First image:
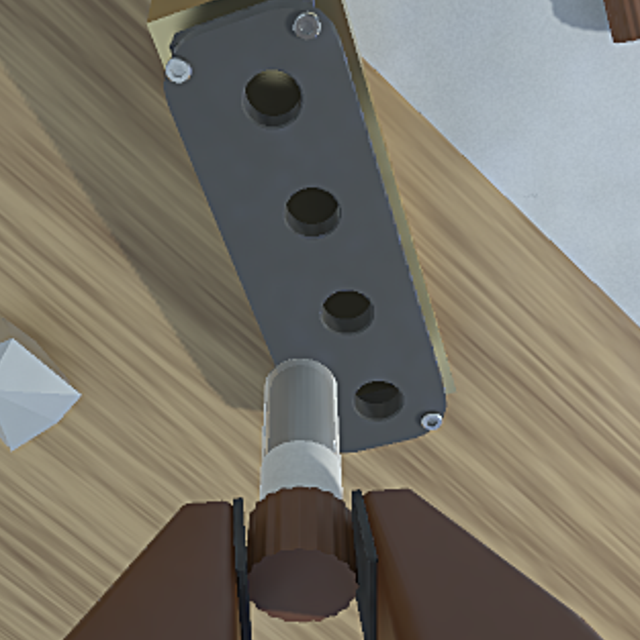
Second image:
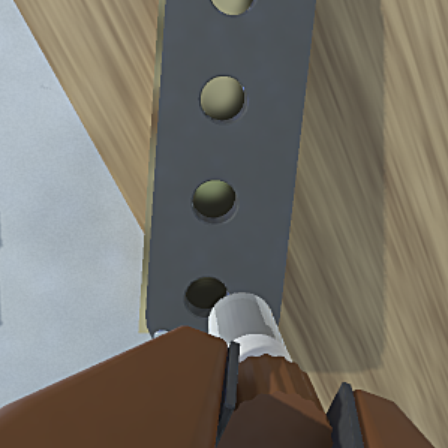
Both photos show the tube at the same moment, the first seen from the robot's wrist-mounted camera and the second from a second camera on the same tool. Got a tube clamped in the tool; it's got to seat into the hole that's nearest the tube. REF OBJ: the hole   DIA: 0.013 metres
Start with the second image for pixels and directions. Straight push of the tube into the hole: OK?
No. Swing the tube's back end 2 degrees toward the bottom of the picture, pivoting on its leading end. Move the tube 4.5 mm toward the top of the picture. Then slide it straight in.
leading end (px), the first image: (300, 383)
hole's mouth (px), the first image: (312, 213)
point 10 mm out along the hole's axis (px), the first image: (311, 232)
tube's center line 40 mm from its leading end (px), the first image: (301, 567)
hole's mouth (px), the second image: (215, 202)
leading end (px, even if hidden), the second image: (240, 321)
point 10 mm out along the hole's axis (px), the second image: (217, 211)
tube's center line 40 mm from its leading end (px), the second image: (270, 432)
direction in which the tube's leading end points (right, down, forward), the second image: [-0.14, -0.21, 0.97]
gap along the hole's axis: 74.9 mm
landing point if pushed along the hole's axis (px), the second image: (215, 217)
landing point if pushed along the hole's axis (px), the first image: (304, 197)
